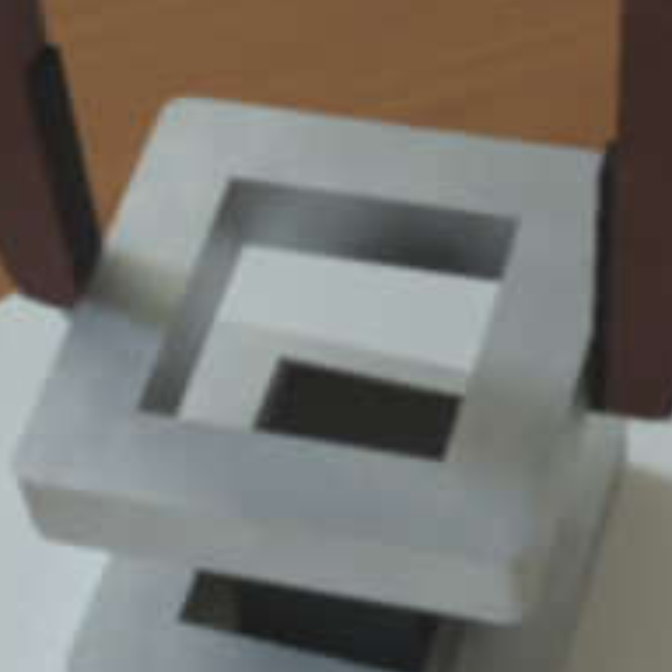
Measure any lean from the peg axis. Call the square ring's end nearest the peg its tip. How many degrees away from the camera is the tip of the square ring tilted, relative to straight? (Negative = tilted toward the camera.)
-2°
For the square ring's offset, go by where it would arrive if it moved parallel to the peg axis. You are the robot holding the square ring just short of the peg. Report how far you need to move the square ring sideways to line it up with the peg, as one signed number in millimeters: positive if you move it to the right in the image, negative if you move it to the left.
-0.7 mm
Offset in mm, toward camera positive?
-1.5 mm
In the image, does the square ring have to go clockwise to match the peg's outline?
Yes.
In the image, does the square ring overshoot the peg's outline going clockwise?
No.
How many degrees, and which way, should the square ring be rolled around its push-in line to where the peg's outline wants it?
2° clockwise.
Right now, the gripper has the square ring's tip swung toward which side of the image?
Right
